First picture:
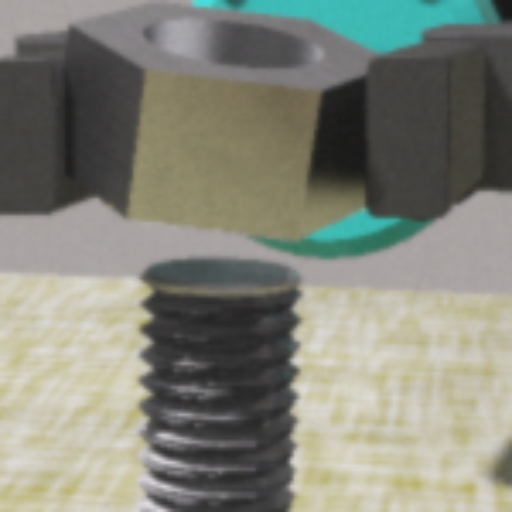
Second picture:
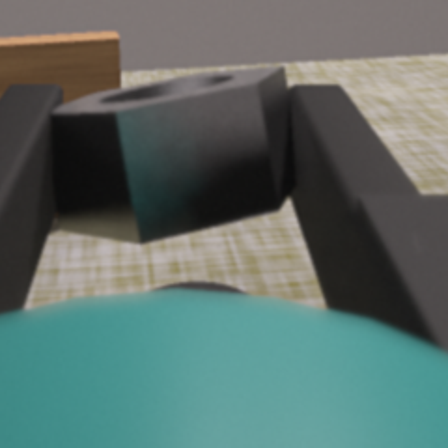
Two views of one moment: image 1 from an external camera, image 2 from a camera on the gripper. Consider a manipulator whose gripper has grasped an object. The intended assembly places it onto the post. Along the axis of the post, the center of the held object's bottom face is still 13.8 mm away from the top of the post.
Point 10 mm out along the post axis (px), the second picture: [191, 254]
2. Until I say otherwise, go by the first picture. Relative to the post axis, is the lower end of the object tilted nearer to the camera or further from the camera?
Further
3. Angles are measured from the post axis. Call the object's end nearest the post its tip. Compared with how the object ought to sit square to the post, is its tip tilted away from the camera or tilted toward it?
Away from the camera
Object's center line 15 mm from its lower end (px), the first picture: [227, 82]
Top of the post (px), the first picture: [221, 270]
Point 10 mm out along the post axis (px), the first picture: [223, 202]
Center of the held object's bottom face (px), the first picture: [212, 187]
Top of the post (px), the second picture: [194, 312]
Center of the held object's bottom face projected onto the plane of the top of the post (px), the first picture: [209, 285]
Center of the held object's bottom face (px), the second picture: [185, 203]
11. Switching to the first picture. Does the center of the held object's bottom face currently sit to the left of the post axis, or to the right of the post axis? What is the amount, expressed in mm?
Left, 1.6 mm
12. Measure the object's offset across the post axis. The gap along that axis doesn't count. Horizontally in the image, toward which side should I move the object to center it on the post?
The right.
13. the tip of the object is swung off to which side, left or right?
left
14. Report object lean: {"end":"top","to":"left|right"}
{"end":"top","to":"right"}
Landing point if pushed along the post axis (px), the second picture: [188, 278]
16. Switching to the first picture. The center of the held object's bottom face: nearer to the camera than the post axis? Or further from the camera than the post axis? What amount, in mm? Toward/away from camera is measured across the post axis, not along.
Nearer, 11.9 mm
